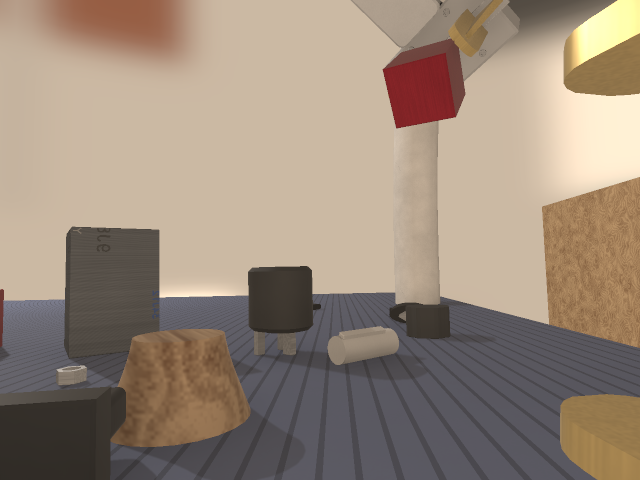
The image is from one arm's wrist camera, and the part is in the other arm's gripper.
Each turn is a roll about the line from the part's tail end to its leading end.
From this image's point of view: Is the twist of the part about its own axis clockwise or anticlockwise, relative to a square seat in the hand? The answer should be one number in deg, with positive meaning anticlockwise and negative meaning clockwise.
-32
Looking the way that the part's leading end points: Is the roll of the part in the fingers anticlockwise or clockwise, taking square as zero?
anticlockwise
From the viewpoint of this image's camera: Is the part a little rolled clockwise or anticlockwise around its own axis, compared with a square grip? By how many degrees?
32° clockwise
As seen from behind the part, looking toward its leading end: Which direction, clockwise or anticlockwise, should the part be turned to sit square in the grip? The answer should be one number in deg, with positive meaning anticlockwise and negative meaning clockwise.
-32
